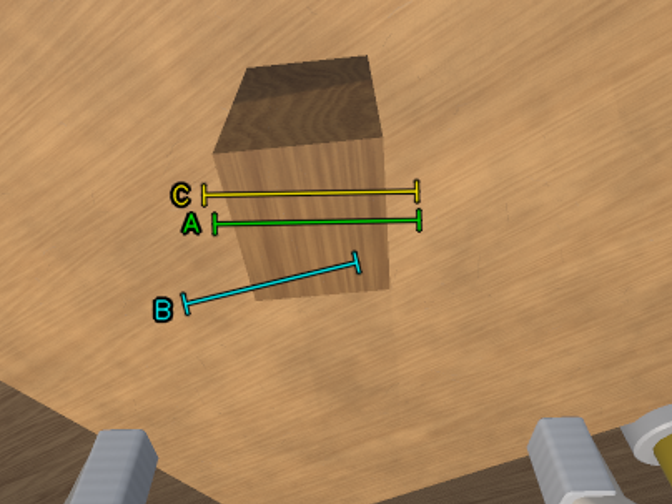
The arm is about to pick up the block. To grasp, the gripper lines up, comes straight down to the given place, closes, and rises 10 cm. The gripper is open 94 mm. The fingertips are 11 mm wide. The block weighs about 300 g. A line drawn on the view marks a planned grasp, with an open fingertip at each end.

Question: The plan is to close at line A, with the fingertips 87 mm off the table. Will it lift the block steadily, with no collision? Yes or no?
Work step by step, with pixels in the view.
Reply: Open fingertips: (214, 224) and (419, 220)
Way in: clear.
The fingers overlap it by 16 mm from their tips.
Width at the pads: 65 mm
Once gripped, the pads press on it about 5° from head-on.
Weight: about 300 g
Center of mass: (314, 172), 7 mm horizontally from the middle of where it's gripped
The pads can hold that.
Answer: Yes
